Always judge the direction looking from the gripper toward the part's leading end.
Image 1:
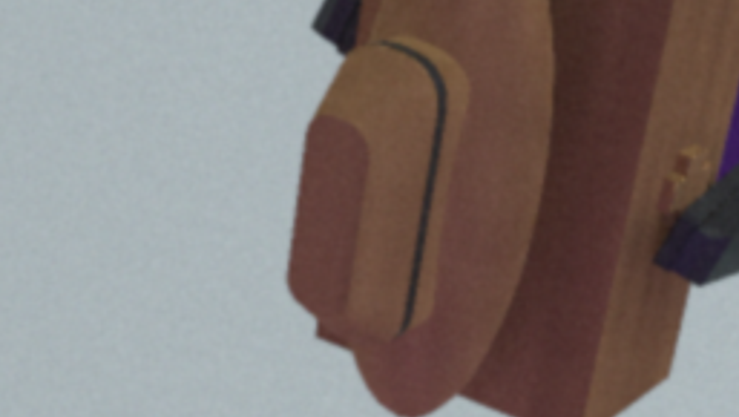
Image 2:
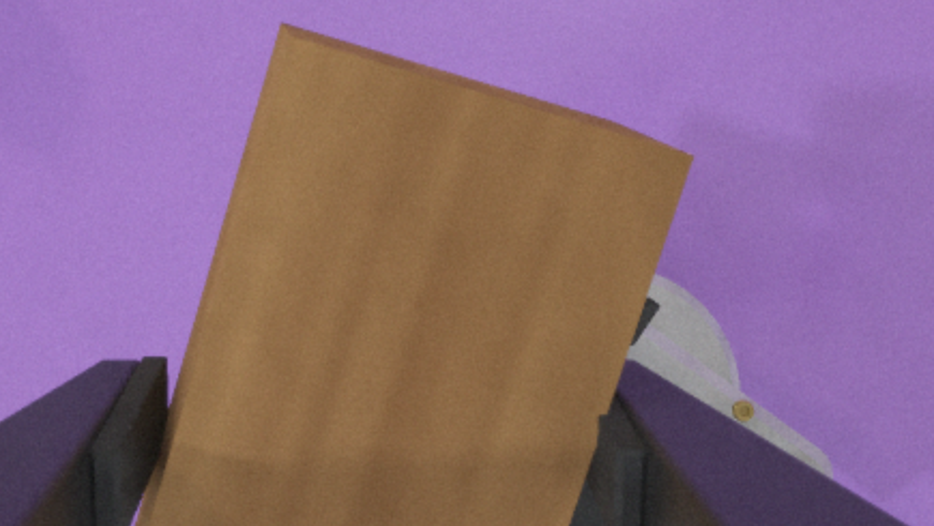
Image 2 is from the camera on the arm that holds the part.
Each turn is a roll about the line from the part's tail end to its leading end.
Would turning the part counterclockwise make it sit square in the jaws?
Yes
